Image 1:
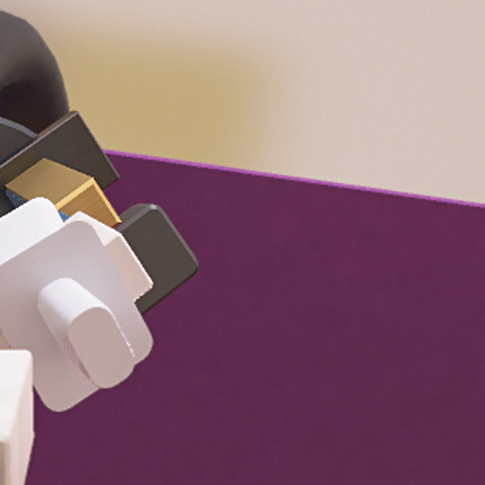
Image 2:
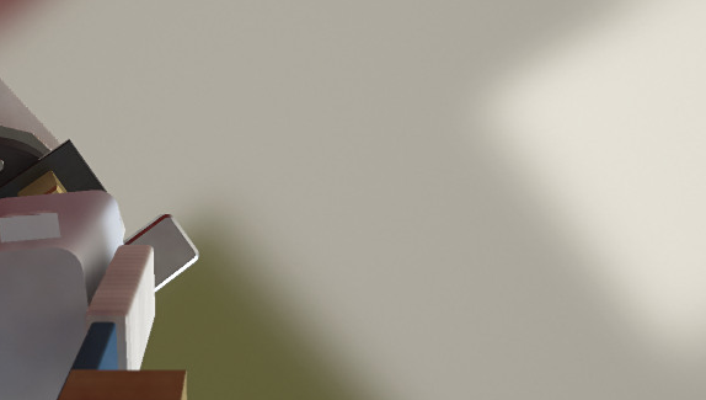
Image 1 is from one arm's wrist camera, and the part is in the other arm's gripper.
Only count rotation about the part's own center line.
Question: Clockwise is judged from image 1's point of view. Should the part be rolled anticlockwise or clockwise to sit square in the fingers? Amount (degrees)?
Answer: anticlockwise, 5°

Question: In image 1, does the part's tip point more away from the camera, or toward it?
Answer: toward
